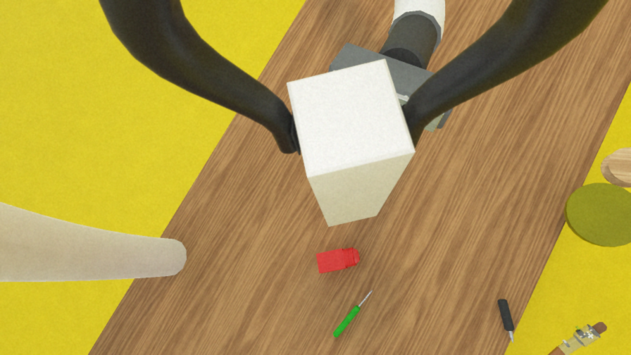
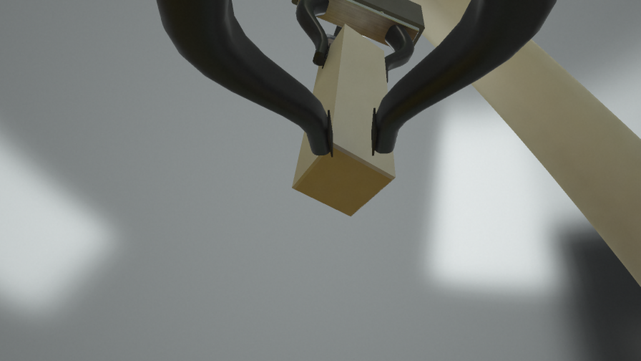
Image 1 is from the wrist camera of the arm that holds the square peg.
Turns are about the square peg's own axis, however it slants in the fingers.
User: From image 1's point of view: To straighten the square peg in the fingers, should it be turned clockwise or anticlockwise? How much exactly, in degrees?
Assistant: clockwise, 13°
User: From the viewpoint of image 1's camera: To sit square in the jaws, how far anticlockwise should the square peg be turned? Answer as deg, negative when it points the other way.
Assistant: -13
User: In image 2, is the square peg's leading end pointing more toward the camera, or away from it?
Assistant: toward
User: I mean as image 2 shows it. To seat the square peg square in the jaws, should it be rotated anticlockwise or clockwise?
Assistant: anticlockwise
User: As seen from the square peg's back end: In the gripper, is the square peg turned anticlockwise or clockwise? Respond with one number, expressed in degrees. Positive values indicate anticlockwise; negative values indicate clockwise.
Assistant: 13
